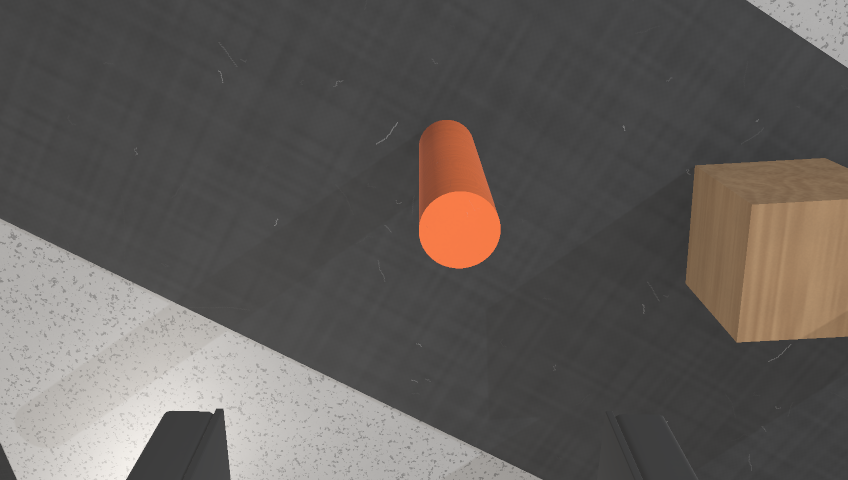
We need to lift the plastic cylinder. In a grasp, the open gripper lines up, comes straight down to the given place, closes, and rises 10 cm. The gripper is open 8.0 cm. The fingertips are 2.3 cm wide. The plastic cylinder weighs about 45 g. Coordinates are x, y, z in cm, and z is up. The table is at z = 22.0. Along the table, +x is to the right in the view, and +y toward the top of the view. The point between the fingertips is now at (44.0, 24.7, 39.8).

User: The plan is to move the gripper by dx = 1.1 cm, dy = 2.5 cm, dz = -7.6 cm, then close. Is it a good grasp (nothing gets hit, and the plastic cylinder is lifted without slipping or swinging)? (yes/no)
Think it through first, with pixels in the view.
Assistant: Open fingertips: (320, 226) and (583, 228)
Their height above the table: 10.2 cm
Way in: clear.
The fingers overlap it by 0.6 cm from their tips.
Width at the pads: 2.4 cm
Once gripped, the pads press on it head-on.
Weight: about 45 g
Center of mass: (451, 180), 0.2 cm horizontally from the middle of where it's gripped
The pads can hold that.
Answer: yes
